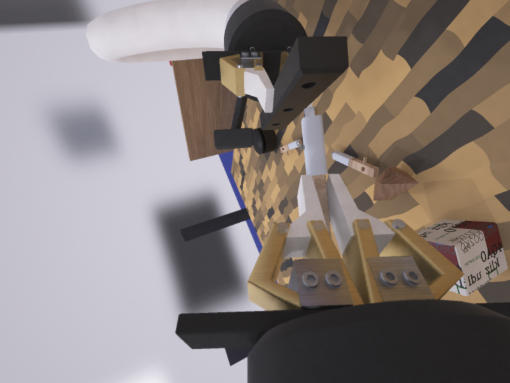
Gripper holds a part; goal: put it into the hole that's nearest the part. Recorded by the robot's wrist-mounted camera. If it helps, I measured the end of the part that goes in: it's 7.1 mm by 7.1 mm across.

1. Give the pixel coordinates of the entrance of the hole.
(309, 85)

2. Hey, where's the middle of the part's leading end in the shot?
(310, 108)

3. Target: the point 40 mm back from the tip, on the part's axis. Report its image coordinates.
(317, 181)

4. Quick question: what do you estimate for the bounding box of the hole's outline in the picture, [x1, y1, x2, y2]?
[301, 82, 316, 88]

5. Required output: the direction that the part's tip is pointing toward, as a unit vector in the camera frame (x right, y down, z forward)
[-0.11, -0.99, -0.06]

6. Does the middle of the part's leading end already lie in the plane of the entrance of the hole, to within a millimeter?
no

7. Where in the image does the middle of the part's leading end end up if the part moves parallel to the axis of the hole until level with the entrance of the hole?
(308, 86)

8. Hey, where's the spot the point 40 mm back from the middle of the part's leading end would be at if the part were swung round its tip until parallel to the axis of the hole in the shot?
(315, 181)
